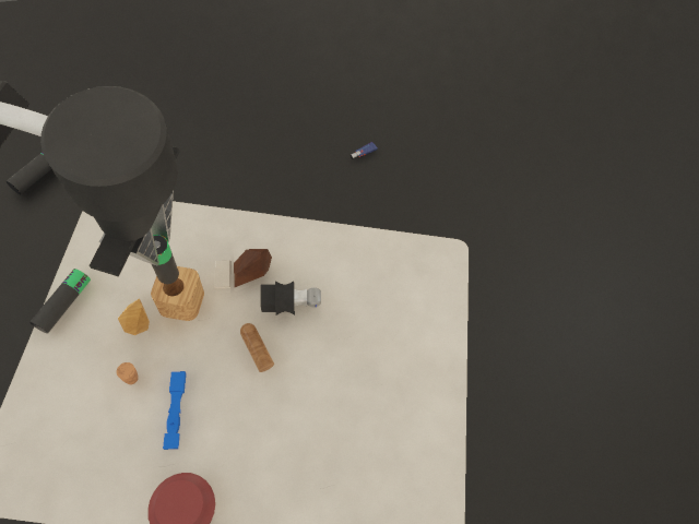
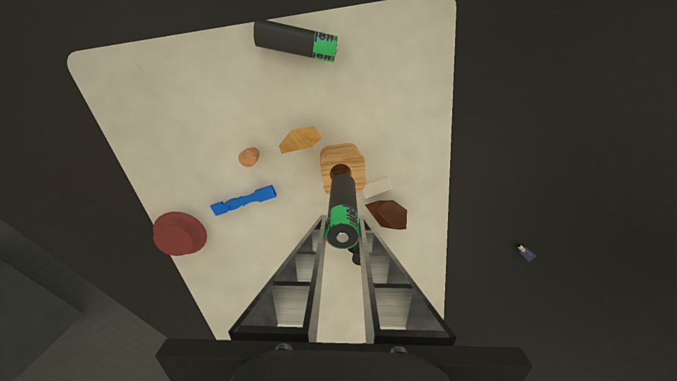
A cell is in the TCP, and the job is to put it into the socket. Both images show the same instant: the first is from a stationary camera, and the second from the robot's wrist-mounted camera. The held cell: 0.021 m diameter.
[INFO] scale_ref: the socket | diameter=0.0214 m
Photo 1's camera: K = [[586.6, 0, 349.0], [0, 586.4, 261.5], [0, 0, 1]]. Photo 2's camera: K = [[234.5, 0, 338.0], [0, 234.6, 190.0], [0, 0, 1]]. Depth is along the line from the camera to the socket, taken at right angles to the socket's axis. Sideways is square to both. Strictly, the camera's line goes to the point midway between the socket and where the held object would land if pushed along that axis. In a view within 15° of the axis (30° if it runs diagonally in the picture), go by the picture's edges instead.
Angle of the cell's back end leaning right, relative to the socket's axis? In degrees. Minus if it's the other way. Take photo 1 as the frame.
0
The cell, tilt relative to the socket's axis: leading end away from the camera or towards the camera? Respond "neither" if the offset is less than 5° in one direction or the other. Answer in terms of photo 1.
Away
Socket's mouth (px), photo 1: (173, 286)
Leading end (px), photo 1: (168, 274)
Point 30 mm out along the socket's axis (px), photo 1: (167, 272)
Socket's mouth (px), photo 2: (340, 174)
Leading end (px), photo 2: (343, 184)
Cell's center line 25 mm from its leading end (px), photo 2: (343, 199)
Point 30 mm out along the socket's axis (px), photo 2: (343, 185)
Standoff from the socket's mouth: 27 mm
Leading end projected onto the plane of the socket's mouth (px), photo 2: (340, 174)
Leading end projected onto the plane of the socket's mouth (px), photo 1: (173, 286)
